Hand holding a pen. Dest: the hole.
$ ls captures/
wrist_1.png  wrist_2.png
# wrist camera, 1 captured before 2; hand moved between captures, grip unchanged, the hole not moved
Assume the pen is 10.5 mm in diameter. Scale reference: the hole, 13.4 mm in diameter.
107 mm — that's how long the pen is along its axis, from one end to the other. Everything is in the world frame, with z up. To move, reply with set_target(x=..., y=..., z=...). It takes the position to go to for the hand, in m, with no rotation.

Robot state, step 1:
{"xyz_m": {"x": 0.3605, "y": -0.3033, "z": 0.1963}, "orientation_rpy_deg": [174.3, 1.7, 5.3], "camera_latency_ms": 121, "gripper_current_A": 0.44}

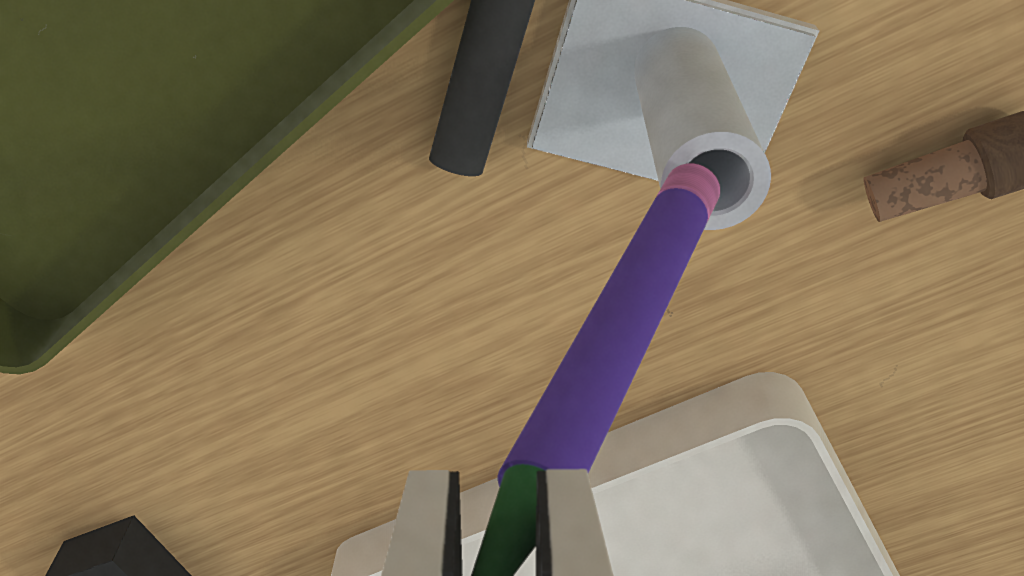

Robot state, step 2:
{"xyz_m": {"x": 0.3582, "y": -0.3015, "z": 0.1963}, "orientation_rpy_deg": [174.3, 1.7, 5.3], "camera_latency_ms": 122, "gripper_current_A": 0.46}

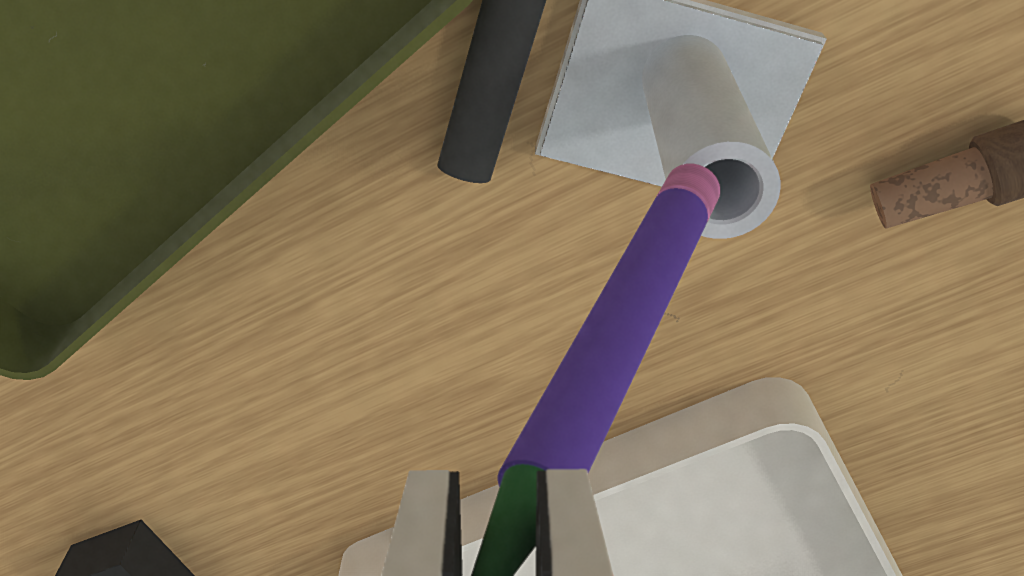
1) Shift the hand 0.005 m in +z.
set_target(x=0.3582, y=-0.3015, z=0.2013)

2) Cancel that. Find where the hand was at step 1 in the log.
{"x": 0.3605, "y": -0.3033, "z": 0.1963}

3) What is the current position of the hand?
{"x": 0.3582, "y": -0.3015, "z": 0.1963}
